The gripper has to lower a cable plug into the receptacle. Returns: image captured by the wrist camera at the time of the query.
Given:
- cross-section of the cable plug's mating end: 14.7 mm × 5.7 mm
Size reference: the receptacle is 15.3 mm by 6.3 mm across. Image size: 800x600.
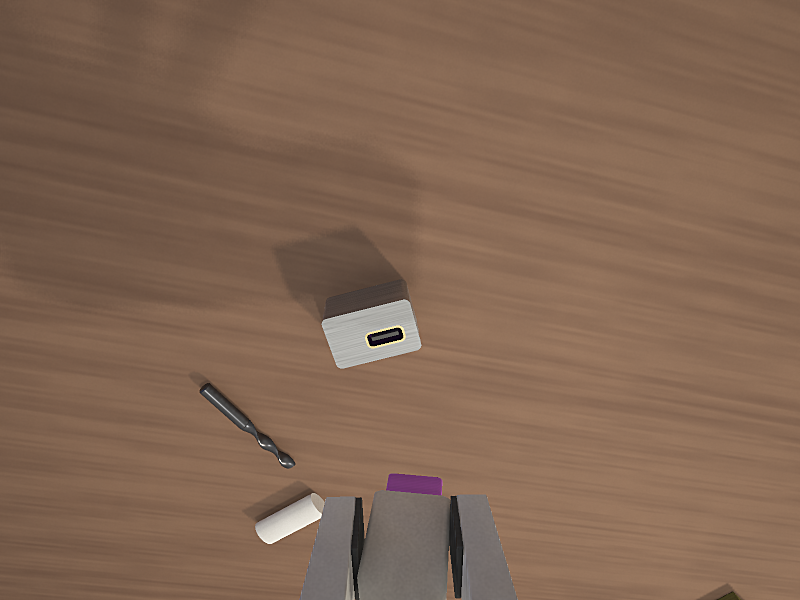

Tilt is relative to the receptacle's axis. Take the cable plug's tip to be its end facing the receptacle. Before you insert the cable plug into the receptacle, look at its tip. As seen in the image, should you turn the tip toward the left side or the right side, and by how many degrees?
The left side, 11 degrees

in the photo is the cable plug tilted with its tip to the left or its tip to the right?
right

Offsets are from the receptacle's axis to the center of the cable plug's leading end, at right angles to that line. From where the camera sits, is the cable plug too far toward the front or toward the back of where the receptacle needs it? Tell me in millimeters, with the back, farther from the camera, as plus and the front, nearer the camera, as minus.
-2 mm

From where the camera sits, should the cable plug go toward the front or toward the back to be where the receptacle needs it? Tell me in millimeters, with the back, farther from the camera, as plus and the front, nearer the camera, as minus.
+2 mm

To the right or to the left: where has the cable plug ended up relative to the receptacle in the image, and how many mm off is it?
To the right, 6 mm

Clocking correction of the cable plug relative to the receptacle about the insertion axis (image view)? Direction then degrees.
CCW 13 deg

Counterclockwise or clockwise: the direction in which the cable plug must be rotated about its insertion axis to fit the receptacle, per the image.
counterclockwise

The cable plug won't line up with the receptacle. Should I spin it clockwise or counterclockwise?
Spin it 13° counterclockwise.

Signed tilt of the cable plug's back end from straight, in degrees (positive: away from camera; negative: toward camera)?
+5°

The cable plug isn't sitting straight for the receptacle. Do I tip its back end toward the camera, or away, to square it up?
Toward

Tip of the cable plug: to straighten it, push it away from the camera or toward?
Away
